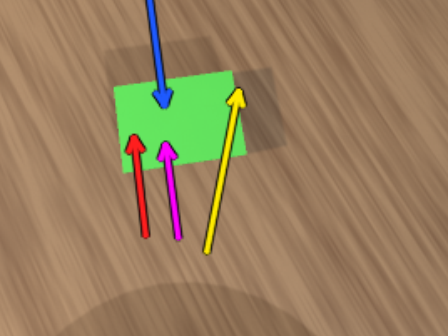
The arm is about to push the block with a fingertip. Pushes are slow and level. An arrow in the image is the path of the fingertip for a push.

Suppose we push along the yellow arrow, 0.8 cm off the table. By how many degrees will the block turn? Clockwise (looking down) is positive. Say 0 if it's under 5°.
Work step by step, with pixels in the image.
The push goes from [206, 252] to [238, 91].
In the image, it goes mostly up.
The center of mass is at [178, 122].
The push's line passes right of the center of mass.
Pushing up, right of the center of mass, turns it counterclockwise.
Answer: -49
